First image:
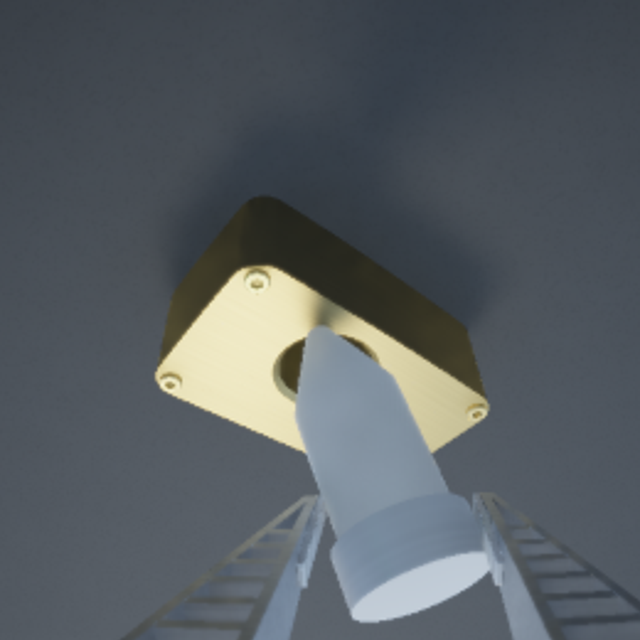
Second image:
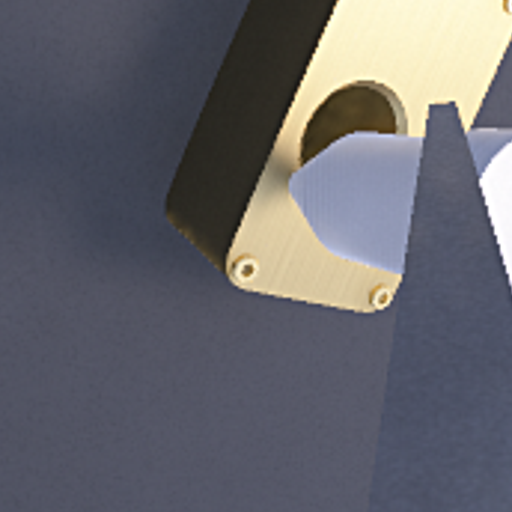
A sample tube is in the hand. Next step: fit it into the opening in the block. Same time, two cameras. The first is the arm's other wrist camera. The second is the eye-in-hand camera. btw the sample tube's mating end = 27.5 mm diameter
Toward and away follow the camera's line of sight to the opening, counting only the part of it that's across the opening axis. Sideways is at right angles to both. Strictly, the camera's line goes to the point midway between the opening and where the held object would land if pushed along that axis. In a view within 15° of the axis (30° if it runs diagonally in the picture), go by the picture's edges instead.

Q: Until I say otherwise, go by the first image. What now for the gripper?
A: Tilt the sample tube's tail end 15° to the left and 5° toward the viewer, pivoting on its tip. Shift the sample tube 1.7 mm to the right and 17.9 mm away from the viewer. Then push it straight in.

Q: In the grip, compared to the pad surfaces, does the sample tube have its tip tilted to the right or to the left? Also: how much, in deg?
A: left, 20°
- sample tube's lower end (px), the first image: (318,334)
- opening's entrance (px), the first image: (326,373)
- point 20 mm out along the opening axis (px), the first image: (330,425)
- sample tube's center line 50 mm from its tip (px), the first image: (381,487)
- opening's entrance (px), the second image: (355,144)
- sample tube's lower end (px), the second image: (300,185)
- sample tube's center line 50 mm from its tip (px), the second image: (438,210)
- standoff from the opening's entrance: 2.4 mm
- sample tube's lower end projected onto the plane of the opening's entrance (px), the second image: (295,181)
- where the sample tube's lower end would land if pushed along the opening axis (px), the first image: (318,329)

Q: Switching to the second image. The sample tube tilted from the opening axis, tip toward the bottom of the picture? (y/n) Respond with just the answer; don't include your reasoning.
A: yes

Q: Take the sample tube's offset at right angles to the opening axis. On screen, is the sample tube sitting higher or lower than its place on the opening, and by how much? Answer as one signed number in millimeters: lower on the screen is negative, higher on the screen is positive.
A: -15.2 mm

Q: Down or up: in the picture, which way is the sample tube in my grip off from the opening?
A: down
